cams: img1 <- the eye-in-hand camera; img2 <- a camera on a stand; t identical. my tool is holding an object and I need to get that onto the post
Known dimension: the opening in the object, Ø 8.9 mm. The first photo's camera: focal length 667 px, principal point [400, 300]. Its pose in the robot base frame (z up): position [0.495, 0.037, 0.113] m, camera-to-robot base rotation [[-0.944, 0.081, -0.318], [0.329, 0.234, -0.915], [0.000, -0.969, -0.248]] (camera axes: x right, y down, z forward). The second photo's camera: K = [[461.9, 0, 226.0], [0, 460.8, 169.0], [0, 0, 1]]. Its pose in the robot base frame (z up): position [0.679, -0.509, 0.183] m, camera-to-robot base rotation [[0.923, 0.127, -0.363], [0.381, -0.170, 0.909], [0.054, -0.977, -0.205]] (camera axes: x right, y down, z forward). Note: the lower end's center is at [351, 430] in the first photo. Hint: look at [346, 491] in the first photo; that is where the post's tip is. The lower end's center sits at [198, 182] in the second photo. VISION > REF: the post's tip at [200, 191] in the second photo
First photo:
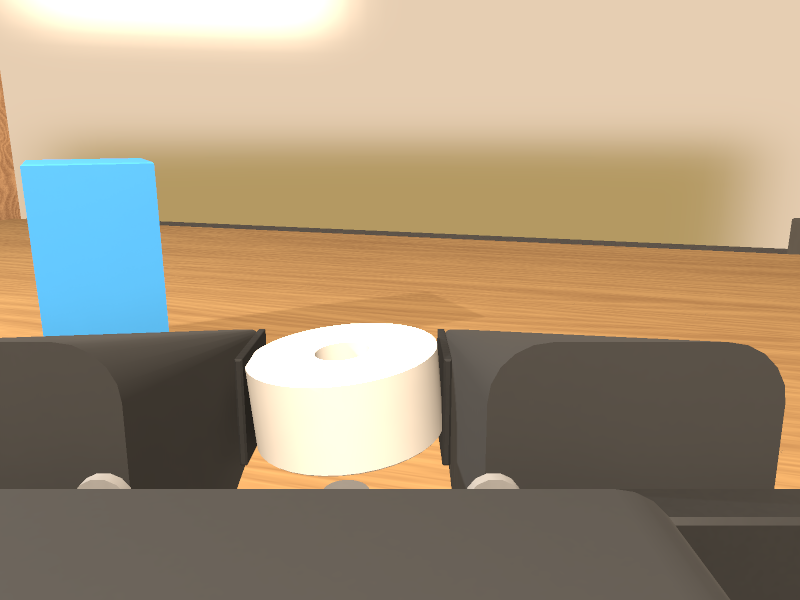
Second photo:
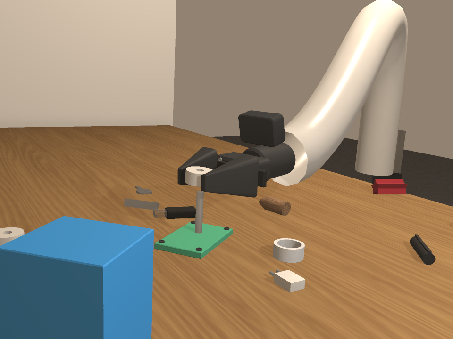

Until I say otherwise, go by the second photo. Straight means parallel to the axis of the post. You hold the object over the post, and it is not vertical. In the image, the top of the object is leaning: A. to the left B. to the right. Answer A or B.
B
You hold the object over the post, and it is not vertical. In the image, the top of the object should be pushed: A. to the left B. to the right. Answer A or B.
A
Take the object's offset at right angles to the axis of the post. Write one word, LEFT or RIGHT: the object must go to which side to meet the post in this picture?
RIGHT
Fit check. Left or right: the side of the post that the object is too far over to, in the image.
Left
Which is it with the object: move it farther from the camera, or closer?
Move it farther from the camera, 0.8 mm.
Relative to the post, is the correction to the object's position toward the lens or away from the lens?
Away from the lens
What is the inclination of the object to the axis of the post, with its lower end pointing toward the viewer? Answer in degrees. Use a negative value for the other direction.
-3
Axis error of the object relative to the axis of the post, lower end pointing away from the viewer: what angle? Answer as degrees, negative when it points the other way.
3
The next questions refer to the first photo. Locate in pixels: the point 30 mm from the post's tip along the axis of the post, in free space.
[342, 321]
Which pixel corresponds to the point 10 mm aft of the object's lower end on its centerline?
[344, 374]
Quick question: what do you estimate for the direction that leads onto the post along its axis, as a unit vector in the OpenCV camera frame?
[0.00, 0.97, 0.25]
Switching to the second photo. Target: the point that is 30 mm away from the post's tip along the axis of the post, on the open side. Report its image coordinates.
[201, 165]
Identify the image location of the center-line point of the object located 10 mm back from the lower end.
[199, 173]
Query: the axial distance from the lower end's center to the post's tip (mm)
10.5 mm
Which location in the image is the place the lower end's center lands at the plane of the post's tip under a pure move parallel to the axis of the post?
[198, 191]
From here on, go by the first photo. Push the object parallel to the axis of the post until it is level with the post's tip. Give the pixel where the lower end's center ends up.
[352, 485]
